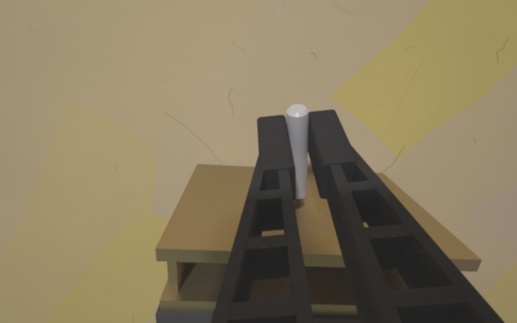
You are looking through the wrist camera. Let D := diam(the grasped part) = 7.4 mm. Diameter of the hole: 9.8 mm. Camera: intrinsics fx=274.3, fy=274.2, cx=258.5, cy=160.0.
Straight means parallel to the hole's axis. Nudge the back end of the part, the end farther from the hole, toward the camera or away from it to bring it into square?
Away from it

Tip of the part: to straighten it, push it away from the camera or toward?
Toward

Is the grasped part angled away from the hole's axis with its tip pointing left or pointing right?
right

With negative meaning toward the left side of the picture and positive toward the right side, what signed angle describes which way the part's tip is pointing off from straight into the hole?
+5°

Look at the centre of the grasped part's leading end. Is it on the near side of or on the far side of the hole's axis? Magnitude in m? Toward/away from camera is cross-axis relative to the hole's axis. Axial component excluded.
0.006 m to the far side

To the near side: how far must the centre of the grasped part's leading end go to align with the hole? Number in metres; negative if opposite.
0.006
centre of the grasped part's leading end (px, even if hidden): (298, 193)
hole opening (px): (290, 201)
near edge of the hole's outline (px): (289, 207)
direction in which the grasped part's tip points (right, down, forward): [0.10, 0.74, 0.67]
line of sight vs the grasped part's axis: 41 deg
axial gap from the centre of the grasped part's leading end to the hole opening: 0.001 m
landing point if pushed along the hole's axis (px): (297, 196)
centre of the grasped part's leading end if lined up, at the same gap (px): (291, 199)
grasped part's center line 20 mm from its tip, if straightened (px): (303, 149)
